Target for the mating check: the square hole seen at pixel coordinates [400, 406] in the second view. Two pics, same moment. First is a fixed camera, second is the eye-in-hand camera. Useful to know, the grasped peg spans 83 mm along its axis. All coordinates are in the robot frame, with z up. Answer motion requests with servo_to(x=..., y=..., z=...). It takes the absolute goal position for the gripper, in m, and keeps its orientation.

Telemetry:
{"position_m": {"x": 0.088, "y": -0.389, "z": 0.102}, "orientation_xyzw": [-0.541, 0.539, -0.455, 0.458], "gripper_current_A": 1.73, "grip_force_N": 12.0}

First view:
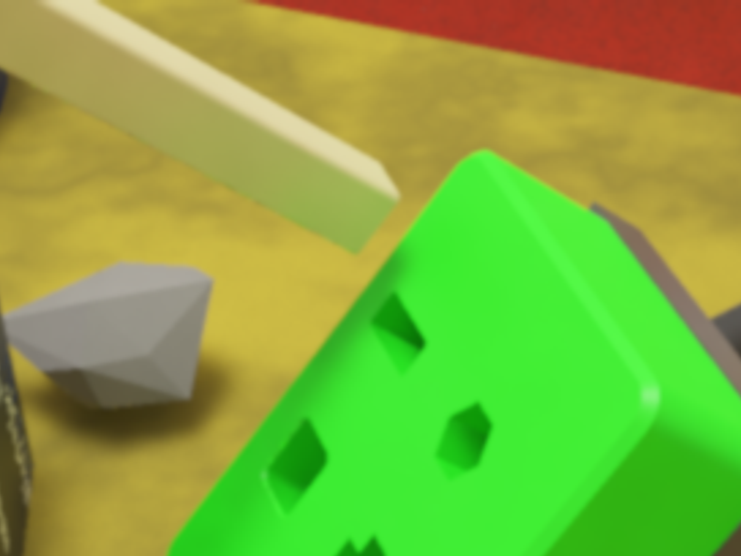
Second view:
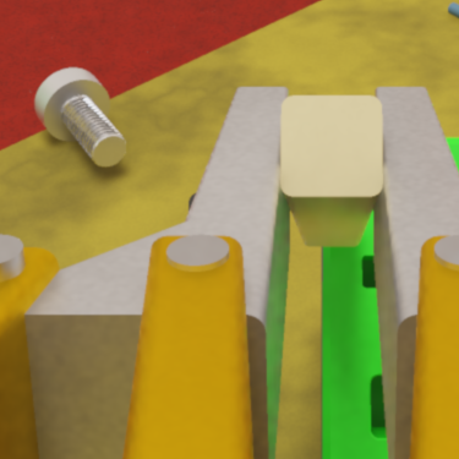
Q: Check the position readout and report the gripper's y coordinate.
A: -0.389
